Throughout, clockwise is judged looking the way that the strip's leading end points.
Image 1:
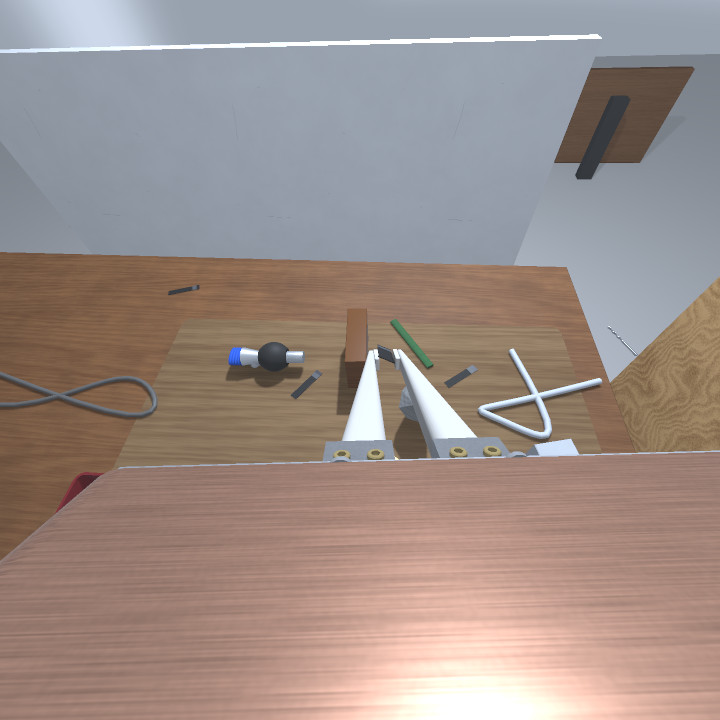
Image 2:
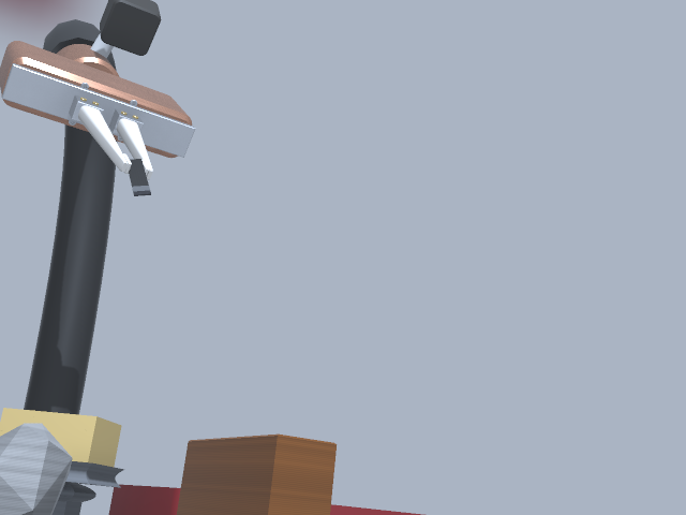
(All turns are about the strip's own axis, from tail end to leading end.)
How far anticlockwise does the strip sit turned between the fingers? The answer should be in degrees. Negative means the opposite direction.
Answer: -24
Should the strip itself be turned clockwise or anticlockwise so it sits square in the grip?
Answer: anticlockwise
